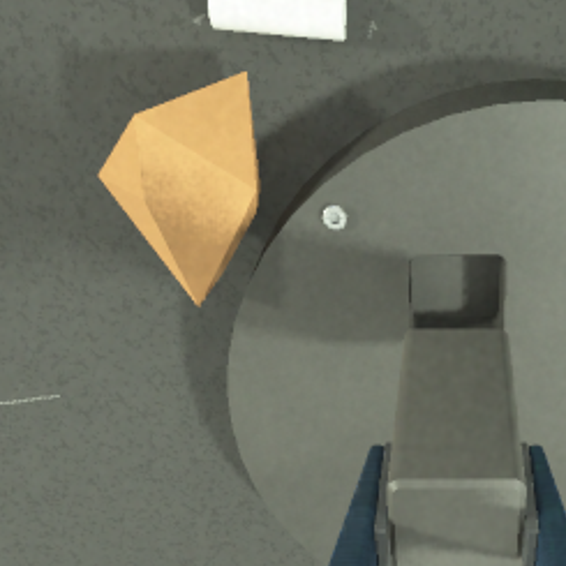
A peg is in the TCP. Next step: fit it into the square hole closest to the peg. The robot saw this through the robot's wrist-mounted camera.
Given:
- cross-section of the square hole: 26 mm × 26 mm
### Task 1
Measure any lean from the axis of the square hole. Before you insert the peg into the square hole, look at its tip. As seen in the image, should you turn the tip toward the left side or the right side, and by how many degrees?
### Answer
The left side, 2 degrees
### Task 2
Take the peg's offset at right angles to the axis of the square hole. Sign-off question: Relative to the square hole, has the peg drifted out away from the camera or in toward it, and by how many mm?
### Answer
Out away from the camera, 4.8 mm
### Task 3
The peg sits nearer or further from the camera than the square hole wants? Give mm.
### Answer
Further, 4.8 mm.
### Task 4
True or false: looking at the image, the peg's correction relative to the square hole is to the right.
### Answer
True
